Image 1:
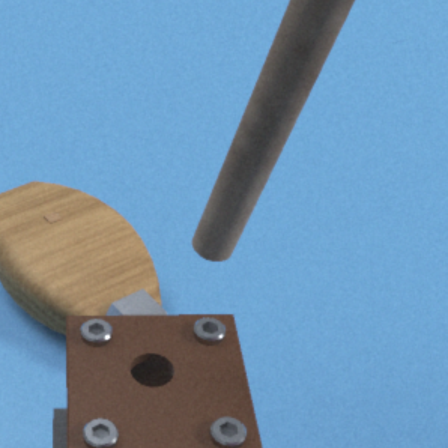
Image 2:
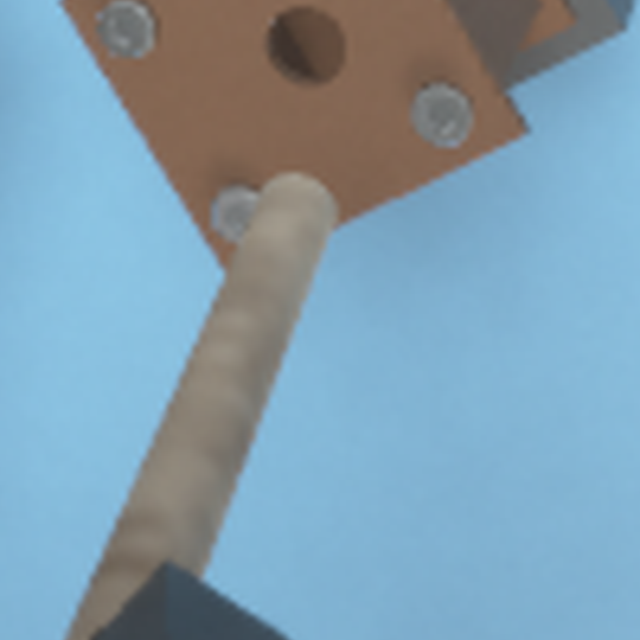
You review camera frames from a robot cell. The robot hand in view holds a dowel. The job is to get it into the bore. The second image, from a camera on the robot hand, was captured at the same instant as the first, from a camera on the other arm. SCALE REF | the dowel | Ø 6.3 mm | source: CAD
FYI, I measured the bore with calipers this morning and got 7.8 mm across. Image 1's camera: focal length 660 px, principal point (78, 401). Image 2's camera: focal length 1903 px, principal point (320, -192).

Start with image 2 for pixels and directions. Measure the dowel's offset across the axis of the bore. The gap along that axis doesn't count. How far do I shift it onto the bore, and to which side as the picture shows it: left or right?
6 mm to the left
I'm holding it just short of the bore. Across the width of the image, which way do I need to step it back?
To the left.
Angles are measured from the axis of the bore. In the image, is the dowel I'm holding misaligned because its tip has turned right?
No
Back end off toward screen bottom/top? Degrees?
Toward screen bottom, 10°
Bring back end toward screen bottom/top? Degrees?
Toward screen top, 10°
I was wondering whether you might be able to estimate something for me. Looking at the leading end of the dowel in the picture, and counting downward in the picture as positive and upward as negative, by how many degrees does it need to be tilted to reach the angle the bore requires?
+10°
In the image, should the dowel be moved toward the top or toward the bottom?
Top
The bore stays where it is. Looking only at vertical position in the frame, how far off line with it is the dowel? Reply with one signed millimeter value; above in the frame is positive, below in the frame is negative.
-4 mm
